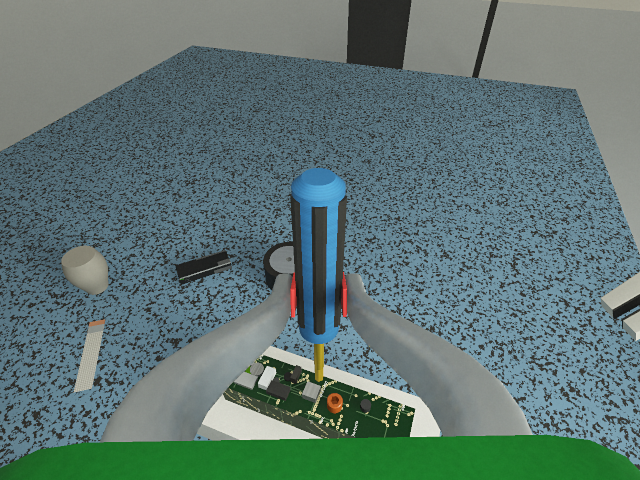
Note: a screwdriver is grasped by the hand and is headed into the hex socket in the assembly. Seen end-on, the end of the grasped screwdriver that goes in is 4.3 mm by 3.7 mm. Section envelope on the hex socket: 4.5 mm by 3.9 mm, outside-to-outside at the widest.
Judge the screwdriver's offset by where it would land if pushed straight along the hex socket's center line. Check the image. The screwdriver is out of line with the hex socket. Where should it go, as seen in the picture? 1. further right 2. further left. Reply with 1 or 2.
1
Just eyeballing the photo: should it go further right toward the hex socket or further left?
It should go further right.
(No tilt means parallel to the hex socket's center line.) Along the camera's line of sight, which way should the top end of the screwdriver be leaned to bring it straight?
Toward the camera
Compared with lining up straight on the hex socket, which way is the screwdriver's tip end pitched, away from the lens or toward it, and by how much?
Toward the lens, 3.3°
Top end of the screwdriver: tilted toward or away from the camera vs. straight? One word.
away
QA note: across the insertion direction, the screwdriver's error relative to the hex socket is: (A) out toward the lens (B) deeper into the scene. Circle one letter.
B
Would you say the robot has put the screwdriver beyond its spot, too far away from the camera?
Yes
